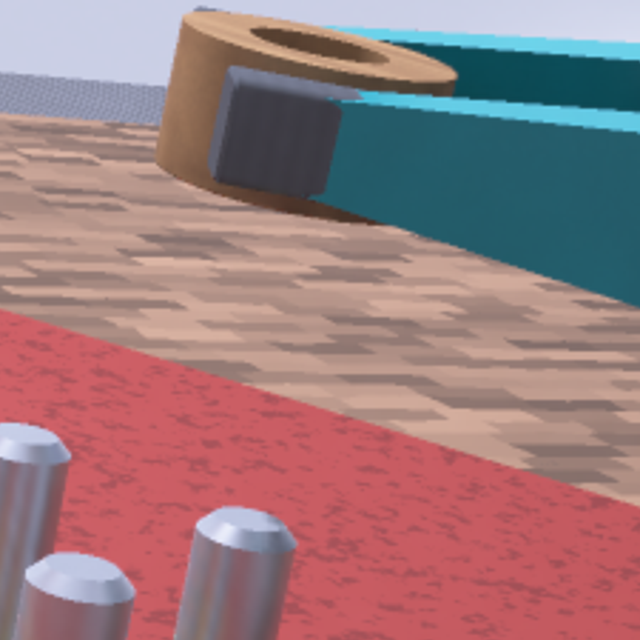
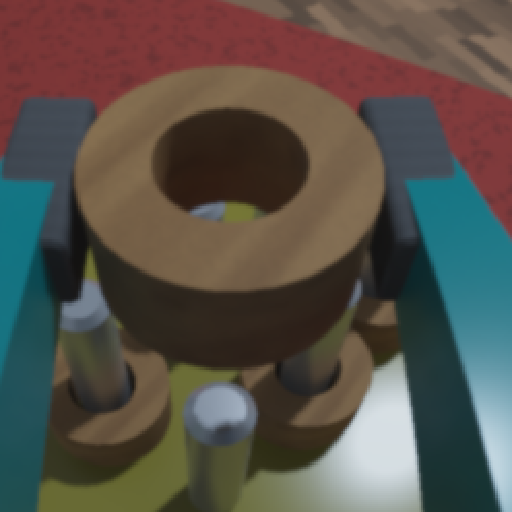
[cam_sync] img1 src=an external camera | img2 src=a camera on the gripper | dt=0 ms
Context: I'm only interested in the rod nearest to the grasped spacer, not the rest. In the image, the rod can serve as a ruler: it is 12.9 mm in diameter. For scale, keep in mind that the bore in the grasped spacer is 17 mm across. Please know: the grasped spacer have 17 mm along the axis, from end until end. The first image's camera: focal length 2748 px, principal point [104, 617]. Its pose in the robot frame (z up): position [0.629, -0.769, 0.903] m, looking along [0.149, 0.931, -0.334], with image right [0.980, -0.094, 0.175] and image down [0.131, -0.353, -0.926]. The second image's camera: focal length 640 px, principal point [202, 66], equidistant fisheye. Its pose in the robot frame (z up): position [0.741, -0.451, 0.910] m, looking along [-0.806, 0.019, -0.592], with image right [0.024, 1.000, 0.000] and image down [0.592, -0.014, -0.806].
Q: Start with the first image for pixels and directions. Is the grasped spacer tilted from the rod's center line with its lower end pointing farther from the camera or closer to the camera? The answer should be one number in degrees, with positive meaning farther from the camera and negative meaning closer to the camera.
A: 1
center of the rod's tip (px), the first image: [249, 519]
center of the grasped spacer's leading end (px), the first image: [288, 186]
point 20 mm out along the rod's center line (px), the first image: [281, 365]
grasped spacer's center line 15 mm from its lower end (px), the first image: [316, 62]
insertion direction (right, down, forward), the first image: [-0.17, 0.93, 0.33]
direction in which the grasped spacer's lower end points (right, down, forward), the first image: [-0.19, 0.92, 0.34]
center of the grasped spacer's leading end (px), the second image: [227, 253]
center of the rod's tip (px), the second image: [220, 409]
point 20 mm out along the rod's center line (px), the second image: [222, 357]
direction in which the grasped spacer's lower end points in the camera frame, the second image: [0.01, 0.80, 0.61]
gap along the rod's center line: 41.7 mm
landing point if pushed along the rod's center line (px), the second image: [220, 391]
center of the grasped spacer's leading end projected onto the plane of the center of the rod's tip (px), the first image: [222, 514]
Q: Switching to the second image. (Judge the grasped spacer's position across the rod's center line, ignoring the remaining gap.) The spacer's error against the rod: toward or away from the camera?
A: Away
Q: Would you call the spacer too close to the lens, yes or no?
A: No
